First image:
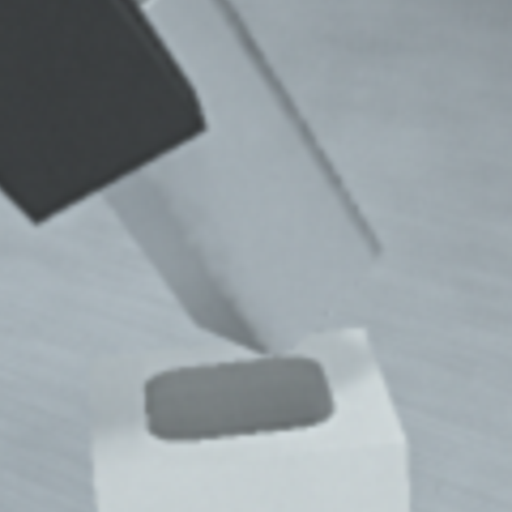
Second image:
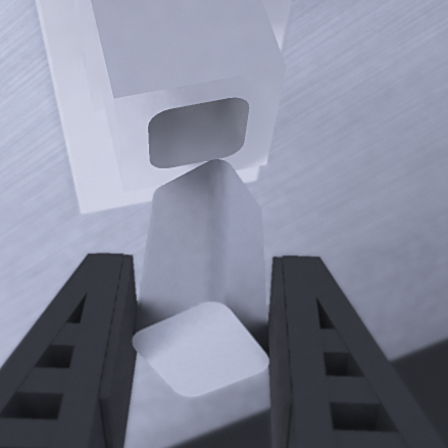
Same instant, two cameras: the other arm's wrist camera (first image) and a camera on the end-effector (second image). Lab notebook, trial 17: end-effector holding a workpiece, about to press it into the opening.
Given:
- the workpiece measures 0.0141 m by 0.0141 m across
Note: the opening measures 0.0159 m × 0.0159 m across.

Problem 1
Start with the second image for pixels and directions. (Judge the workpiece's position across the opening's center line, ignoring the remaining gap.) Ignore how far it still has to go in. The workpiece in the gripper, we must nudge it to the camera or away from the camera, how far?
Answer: To the camera, 4.7 mm.
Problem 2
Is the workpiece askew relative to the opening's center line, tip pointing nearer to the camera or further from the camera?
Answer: Further
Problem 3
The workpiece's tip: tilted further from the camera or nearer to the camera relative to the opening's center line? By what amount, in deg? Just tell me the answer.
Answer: 28° further
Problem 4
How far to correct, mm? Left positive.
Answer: -1.6 mm
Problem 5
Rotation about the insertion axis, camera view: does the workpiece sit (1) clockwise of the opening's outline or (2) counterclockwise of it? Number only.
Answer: 2
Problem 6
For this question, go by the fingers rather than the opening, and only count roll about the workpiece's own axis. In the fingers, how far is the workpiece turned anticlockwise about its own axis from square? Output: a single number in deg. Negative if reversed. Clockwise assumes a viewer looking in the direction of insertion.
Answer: 32
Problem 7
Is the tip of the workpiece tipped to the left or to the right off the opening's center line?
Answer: Right
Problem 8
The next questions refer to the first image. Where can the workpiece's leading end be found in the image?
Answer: (286, 282)
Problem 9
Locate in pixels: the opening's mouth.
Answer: (237, 397)
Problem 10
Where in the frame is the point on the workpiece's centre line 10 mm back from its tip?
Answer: (229, 199)
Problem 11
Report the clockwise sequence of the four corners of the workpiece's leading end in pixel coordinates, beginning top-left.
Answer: (289, 208), (394, 244), (282, 364), (181, 320)
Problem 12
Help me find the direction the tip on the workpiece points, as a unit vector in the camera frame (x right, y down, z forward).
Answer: [0.46, 0.57, 0.69]
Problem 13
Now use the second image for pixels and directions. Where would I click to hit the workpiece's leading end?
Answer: (207, 206)
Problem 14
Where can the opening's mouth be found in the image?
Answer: (197, 135)
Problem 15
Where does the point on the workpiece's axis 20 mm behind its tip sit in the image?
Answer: (203, 289)
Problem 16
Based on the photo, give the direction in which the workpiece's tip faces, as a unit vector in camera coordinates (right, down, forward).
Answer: [0.09, -0.64, 0.77]
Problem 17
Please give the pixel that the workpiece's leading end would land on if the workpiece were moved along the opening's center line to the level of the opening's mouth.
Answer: (193, 153)
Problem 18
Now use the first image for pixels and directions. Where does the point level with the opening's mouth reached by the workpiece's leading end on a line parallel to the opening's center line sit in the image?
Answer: (295, 393)
